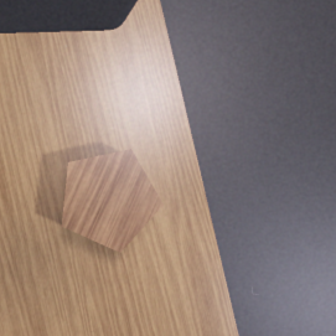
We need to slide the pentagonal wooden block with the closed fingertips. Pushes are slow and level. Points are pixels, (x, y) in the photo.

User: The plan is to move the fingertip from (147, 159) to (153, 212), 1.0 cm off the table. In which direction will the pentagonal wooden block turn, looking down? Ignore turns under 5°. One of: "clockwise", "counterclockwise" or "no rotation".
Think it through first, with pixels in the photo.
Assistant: In the photo, it goes mostly down.
The center of mass is at (108, 199).
The push's line passes right of the center of mass.
Pushing down, right of the center of mass, turns it clockwise.
Answer: clockwise
